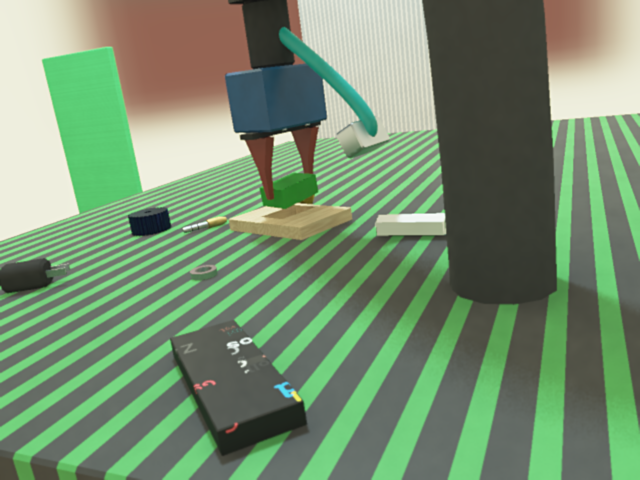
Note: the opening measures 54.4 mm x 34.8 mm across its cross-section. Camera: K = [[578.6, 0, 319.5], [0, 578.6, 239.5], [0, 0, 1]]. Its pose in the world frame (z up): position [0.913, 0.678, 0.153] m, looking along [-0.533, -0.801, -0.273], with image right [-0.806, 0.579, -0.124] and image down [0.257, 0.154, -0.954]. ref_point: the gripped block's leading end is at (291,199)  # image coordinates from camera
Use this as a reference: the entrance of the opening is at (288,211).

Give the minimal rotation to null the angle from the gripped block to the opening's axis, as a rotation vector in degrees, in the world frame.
[3, -5, 0]

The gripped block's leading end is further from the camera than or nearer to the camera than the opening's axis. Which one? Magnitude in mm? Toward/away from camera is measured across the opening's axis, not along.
Unclear from this view: somewhere between 14.0 mm nearer and 7.0 mm further. I'd look again from closer, or from another side.

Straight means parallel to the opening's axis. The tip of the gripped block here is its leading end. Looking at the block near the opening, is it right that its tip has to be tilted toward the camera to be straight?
Yes

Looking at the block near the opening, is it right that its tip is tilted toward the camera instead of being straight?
No

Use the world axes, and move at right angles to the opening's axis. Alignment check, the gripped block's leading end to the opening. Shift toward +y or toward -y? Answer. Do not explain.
-y

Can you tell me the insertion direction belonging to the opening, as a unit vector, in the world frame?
[0.00, 0.00, -1.00]

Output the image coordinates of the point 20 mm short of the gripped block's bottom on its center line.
(287,182)

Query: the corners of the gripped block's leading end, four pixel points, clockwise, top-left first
(263,206), (296,190), (318,192), (285,209)

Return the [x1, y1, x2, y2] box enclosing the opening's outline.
[260, 204, 316, 219]

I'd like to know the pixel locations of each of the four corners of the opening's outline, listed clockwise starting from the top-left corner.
(260,216), (294,204), (316,206), (282,219)

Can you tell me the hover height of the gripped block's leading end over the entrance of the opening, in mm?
14.0 mm

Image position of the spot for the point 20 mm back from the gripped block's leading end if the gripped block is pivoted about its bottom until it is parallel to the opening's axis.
(288,181)

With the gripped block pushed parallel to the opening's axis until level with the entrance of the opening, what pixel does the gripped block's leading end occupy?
(293,211)
